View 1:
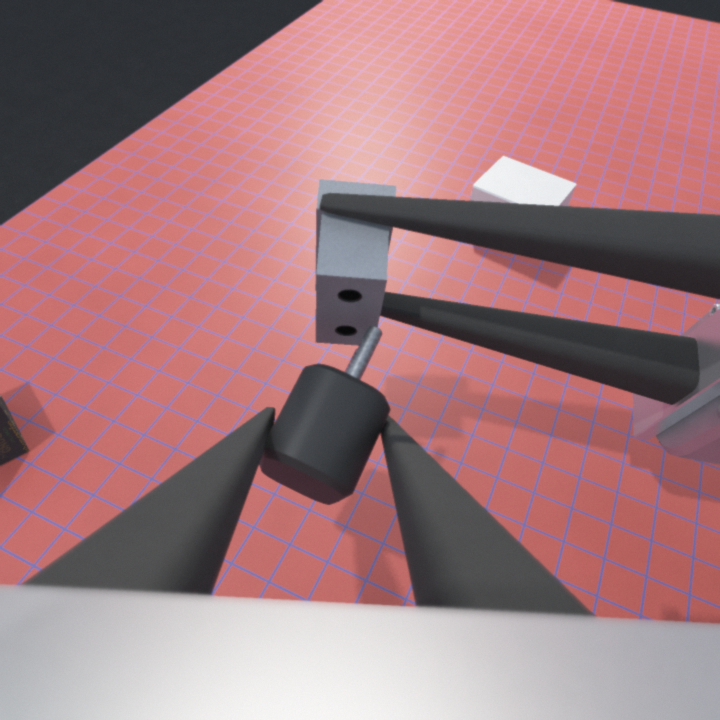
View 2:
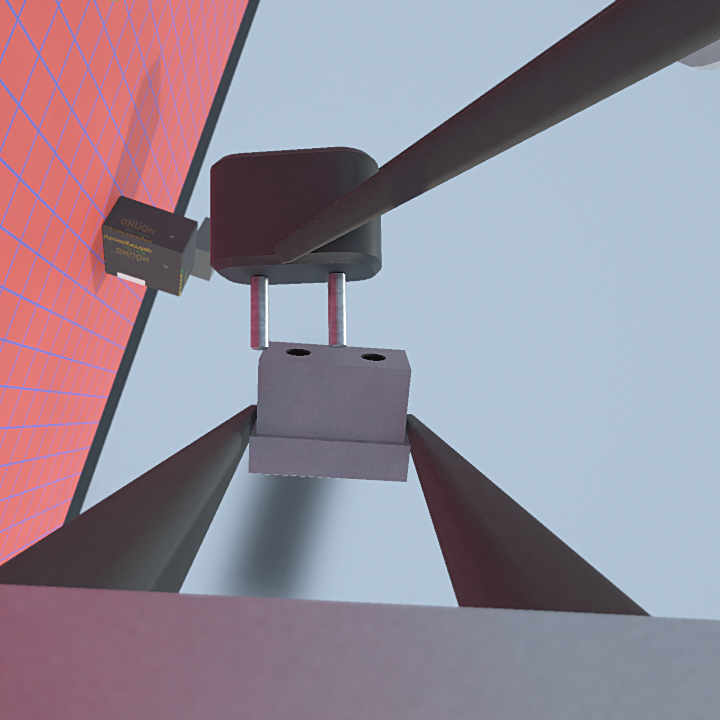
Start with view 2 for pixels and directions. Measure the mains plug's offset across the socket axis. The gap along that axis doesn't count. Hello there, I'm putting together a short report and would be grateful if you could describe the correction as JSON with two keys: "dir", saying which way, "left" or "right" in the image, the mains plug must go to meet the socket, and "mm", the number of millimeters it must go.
{"dir": "right", "mm": 9}
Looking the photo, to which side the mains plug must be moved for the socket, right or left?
Right
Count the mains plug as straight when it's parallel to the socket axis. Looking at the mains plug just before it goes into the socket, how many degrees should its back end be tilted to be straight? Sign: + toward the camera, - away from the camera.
+22°
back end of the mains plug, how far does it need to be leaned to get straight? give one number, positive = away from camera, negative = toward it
-22°
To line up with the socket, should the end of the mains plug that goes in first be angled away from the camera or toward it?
away
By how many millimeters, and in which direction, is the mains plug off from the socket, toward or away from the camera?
6 mm toward the camera
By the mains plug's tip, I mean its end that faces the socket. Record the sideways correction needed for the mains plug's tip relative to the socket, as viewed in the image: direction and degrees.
Left, 4°
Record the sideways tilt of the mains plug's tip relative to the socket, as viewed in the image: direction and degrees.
Right, 4°
